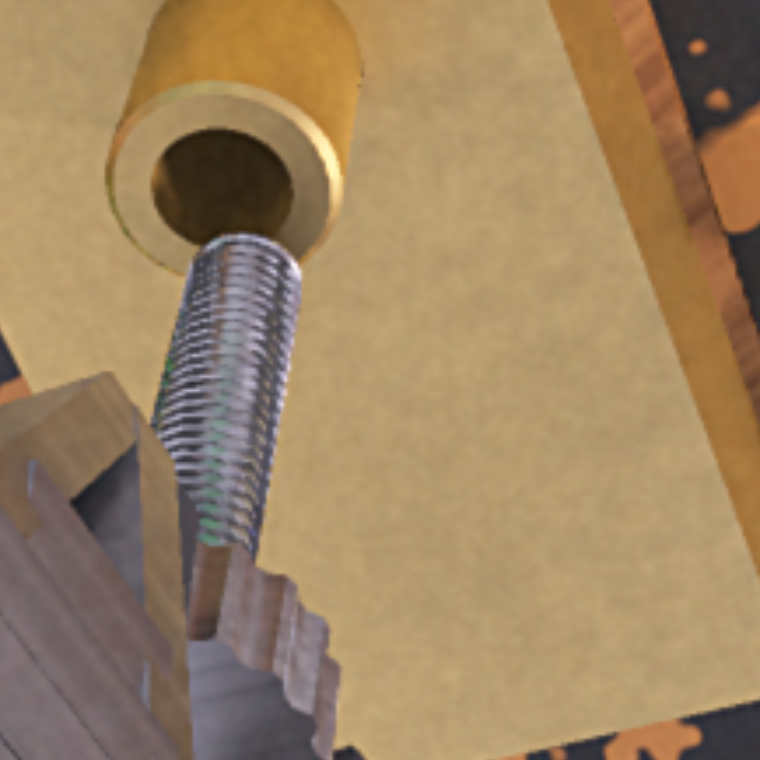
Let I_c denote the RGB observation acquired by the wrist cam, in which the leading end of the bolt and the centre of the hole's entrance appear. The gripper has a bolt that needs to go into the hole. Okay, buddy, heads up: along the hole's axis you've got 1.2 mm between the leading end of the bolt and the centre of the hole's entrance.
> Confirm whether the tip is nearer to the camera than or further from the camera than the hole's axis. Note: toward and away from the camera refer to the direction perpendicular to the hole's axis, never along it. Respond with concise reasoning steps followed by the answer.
Tip at (245, 280), hole at (222, 190)
Gap along the axis ≈ 1.2 mm
Pushed straight in, it lands at (249, 265)
Its miss has a component of 66.8 px further from the camera
Scale that way ≈ 20.04 px/mm
Offset = 66.8 / 20.04 = 3.3 mm
Final answer: further
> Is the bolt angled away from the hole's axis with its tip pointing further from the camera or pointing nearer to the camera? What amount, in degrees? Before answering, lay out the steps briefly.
If it were straight, the bolt would be seen about 34° from end-on
It's seen about 34° from end-on
Its back end leans 34 - 34 = 0°
Final answer: 0°
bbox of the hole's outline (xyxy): [150, 128, 293, 251]
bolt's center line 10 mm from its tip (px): (215, 422)
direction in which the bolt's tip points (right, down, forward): [0.05, -0.46, 0.89]
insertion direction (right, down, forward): [0.05, -0.46, 0.89]
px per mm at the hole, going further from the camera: 20.4
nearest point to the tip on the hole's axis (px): (218, 205)
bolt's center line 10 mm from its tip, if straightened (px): (215, 422)
